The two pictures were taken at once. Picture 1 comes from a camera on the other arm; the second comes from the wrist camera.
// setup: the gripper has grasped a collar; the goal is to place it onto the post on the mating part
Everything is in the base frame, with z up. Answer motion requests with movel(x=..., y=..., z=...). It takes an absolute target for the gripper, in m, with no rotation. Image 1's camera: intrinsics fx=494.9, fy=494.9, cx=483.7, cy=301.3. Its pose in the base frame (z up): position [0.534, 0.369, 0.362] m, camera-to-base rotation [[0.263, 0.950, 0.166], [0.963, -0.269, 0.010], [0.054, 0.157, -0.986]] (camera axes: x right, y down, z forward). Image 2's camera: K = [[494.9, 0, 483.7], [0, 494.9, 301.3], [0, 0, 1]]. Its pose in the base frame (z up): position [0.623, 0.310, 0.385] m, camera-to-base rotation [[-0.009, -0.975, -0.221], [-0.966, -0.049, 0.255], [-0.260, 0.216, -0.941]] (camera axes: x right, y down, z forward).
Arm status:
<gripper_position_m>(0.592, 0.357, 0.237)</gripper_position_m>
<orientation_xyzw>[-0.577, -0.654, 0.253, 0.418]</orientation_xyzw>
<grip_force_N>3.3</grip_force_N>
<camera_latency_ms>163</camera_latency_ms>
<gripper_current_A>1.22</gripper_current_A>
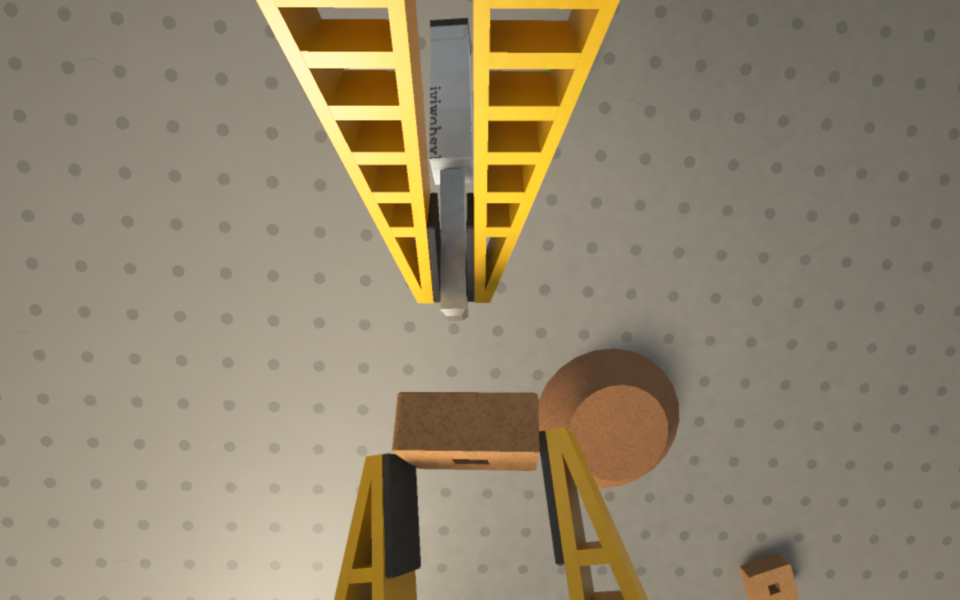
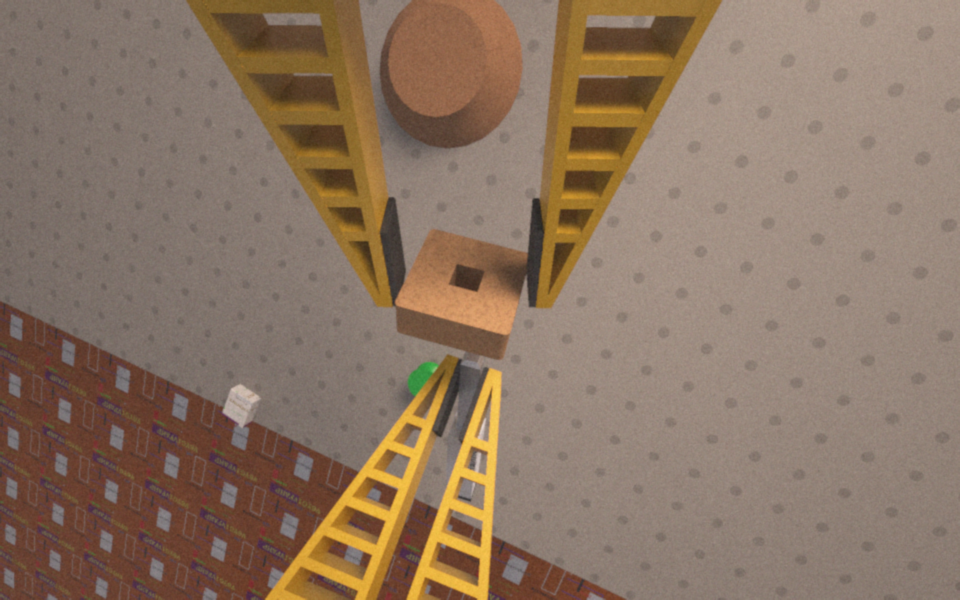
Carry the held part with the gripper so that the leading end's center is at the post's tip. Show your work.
Now at (0.592, 0.357, 0.237)
Move by (-0.023, 0.001, -0.015)
x: 0.592 - 0.023 = 0.569
y: 0.357 + 0.001 = 0.358
z: 0.237 - 0.015 = 0.222
Answer: movel(x=0.569, y=0.358, z=0.222)
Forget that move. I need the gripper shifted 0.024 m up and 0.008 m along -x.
movel(x=0.584, y=0.357, z=0.261)
